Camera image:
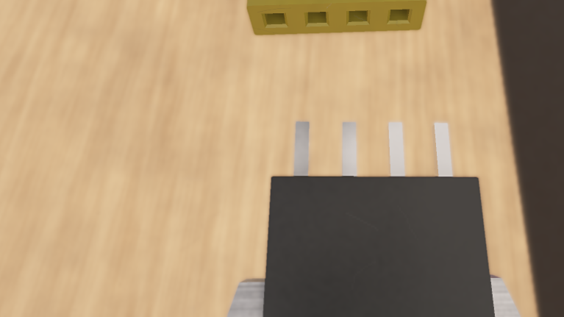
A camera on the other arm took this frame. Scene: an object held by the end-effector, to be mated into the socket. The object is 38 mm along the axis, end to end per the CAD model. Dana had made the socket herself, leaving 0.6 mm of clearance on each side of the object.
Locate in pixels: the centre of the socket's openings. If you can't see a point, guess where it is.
(337, 18)

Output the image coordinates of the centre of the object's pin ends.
(371, 124)

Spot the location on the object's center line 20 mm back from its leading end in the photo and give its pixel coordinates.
(375, 241)

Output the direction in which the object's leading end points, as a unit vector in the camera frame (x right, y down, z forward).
[-0.01, -0.91, 0.40]

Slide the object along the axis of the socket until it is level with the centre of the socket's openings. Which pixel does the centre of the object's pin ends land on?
(364, 20)

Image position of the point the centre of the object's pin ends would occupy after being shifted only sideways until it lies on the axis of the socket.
(341, 123)

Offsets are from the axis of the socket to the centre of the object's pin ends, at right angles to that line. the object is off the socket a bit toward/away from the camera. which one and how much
away, 1.0 mm

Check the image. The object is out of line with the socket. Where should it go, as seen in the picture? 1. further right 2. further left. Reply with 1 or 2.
2

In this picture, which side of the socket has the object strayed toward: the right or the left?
It has strayed toward the right.

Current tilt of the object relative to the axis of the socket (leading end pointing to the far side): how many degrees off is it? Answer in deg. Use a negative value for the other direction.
-3

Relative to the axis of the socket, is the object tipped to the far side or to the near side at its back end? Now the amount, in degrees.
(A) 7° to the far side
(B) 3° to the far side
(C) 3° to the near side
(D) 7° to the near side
B

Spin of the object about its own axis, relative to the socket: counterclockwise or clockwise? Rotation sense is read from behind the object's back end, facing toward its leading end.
clockwise

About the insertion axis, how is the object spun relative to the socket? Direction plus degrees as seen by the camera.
CW 3°

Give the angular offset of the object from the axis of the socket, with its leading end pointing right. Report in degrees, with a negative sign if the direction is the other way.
2

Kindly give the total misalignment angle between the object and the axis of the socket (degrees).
3°
